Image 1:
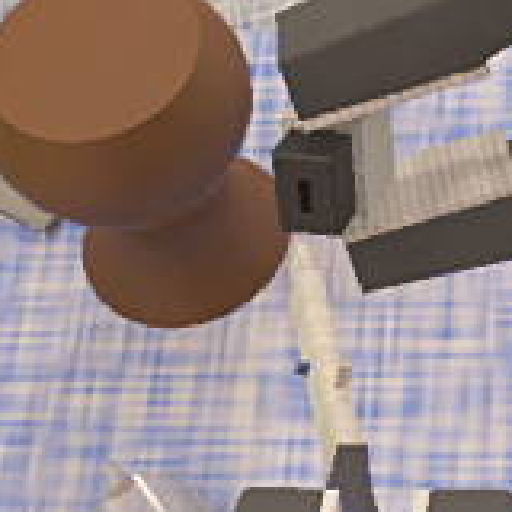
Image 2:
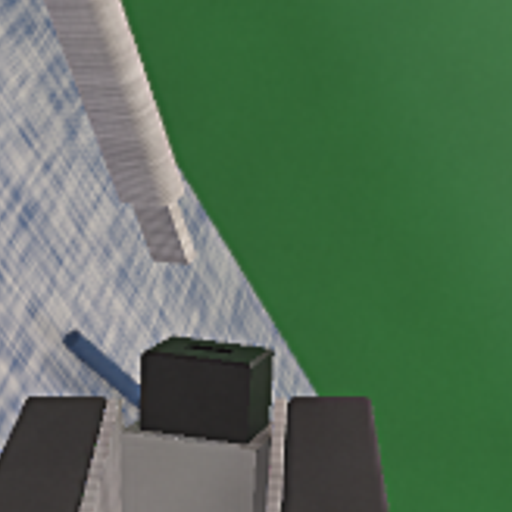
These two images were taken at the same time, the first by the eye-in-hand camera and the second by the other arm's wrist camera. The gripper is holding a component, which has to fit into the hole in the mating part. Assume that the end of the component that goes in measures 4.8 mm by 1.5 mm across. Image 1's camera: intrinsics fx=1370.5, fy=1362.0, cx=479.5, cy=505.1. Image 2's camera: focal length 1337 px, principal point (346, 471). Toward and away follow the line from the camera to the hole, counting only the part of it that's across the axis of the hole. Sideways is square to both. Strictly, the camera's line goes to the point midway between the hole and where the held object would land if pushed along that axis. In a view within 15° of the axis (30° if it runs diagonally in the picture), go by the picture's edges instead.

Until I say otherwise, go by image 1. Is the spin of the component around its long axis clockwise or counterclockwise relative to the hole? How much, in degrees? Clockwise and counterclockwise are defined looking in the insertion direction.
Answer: Clockwise, 17°
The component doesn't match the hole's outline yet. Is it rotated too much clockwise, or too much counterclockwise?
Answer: It's rotated too much clockwise.
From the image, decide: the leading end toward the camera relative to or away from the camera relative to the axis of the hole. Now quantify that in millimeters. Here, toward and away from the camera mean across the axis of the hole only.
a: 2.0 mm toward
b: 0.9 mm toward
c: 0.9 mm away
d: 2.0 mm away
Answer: d
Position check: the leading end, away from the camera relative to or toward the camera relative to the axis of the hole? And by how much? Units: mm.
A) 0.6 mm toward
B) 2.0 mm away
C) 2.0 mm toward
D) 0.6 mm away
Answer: B
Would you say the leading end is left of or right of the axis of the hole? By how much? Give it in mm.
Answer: Right, 3.6 mm
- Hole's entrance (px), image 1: (305, 196)
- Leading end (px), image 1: (297, 254)
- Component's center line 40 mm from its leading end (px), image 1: (346, 467)
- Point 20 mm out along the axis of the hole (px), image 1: (255, 265)
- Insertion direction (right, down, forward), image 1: [0.22, -0.62, 0.75]
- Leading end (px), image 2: (174, 259)
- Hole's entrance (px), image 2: (209, 349)
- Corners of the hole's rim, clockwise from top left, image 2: (184, 347), (189, 344), (234, 350), (229, 353)
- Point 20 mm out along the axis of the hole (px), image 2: (218, 162)
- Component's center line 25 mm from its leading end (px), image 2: (94, 37)
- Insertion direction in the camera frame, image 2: [-0.08, 0.95, 0.31]
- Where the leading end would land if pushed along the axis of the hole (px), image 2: (171, 347)
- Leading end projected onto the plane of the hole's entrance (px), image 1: (319, 221)
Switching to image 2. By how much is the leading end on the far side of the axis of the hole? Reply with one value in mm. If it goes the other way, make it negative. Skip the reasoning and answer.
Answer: -0.5
